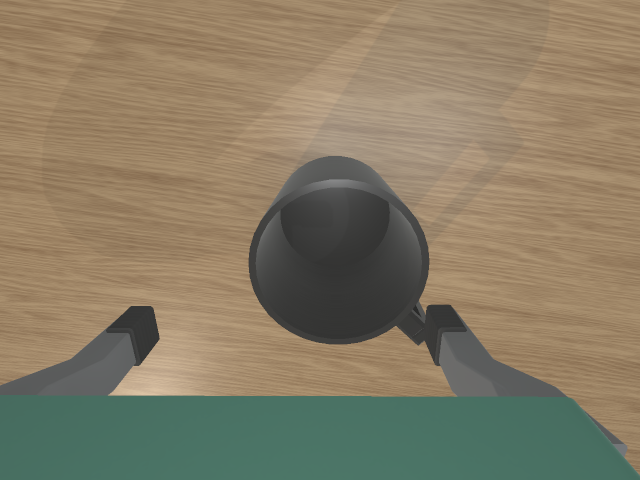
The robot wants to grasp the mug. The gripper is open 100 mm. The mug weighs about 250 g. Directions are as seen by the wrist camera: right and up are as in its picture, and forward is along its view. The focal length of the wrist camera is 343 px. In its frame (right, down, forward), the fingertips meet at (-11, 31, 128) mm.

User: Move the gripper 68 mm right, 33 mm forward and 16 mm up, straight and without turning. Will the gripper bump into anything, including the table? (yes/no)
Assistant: no

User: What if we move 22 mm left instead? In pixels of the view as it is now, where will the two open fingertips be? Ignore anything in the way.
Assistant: (97, 323) and (363, 322)

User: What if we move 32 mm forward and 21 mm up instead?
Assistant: (189, 262) and (403, 260)
